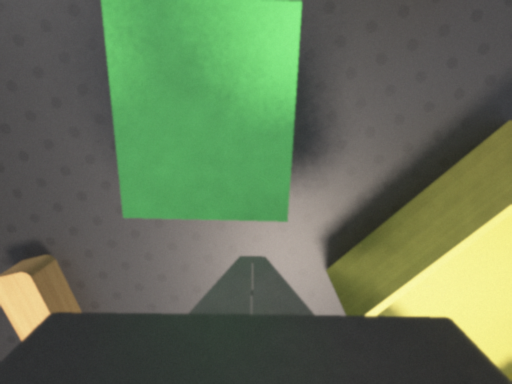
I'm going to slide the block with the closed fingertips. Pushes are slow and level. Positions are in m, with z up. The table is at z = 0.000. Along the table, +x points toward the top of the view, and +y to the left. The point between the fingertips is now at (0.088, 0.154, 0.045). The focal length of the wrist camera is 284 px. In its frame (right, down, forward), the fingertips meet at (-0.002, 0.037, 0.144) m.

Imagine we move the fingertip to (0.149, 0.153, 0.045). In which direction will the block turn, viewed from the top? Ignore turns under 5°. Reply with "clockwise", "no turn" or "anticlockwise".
anticlockwise

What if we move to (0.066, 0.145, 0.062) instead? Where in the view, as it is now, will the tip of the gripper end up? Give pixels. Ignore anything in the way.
(271, 326)

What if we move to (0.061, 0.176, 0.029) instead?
(214, 292)

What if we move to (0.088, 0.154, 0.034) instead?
(252, 254)

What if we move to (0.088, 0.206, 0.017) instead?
(166, 240)
